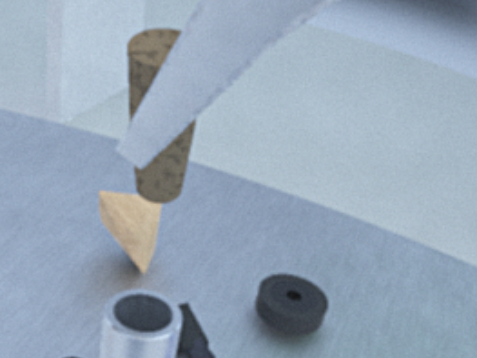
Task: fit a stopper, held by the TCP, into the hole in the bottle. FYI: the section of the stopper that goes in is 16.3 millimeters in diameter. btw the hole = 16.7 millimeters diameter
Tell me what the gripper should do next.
Tilt the stopper's back end 2.5° right and 16.4° farther from the camera, pivoting on its bottom. Move the stopper 19.1 mm closer to the camera. Then push it straight in.
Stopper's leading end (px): (158, 187)
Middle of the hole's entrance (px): (143, 312)
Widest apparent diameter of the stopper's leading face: 46 px
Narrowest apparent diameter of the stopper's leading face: 32 px
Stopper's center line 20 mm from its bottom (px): (162, 130)
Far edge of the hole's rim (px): (145, 294)
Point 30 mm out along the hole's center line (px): (155, 218)
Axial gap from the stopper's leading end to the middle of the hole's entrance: 28.8 mm
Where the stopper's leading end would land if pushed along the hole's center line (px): (148, 272)
